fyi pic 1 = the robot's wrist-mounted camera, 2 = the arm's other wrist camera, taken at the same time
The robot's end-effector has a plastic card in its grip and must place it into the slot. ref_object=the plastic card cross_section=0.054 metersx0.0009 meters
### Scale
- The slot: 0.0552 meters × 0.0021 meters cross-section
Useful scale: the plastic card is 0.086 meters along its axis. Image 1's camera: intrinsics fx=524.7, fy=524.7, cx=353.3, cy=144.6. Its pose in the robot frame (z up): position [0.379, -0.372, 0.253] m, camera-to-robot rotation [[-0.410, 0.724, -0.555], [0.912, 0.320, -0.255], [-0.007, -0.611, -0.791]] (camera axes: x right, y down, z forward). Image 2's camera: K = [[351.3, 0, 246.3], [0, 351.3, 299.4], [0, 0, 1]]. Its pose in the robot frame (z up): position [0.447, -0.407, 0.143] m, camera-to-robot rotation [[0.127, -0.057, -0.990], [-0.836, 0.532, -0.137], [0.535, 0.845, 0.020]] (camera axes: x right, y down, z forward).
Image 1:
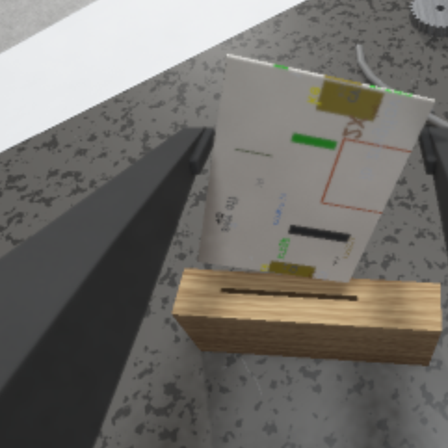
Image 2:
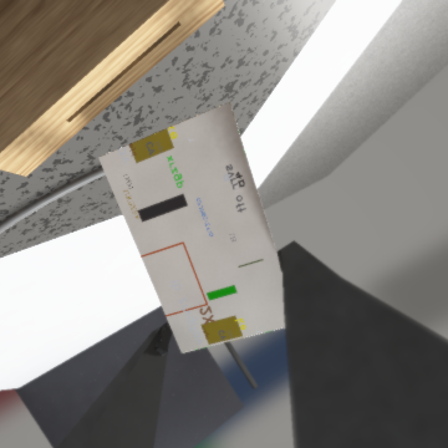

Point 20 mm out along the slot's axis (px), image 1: x=283, y=273
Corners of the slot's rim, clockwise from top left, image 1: x=221, y=287, x=357, y=296, x=356, y=301, x=220, y=292
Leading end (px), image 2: x=160, y=130
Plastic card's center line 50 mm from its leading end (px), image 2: x=208, y=260
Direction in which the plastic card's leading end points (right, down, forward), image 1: [-0.27, 0.72, 0.64]

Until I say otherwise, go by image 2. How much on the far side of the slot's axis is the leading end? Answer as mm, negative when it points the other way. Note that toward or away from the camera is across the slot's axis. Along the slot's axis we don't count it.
-3

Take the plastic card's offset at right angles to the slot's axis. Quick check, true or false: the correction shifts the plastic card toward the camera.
False
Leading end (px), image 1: x=275, y=271
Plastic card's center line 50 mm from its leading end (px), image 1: x=304, y=175
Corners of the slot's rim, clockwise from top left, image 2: x=66, y=120, x=178, y=21, x=180, y=25, x=70, y=122
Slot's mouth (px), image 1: x=288, y=294
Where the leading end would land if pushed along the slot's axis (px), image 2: x=121, y=68
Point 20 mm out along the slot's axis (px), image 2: x=150, y=121
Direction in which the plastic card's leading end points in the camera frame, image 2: [-0.32, -0.91, -0.27]

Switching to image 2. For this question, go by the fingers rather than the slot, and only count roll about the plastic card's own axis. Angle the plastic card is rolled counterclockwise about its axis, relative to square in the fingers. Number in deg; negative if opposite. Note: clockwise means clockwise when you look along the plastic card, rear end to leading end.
1.5
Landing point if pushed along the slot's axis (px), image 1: x=283, y=300

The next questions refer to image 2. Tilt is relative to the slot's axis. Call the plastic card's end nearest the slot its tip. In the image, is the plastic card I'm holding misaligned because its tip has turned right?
Yes

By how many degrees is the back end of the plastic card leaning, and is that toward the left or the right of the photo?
13.1°, toward the left.

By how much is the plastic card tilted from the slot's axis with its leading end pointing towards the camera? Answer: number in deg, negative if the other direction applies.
14.4

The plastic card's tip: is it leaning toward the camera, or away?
toward
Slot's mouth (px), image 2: x=121, y=74

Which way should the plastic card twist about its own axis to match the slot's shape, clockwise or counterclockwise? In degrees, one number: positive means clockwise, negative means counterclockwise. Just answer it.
3.8

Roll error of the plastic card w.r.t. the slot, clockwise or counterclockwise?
Counterclockwise
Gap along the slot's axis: 26 mm
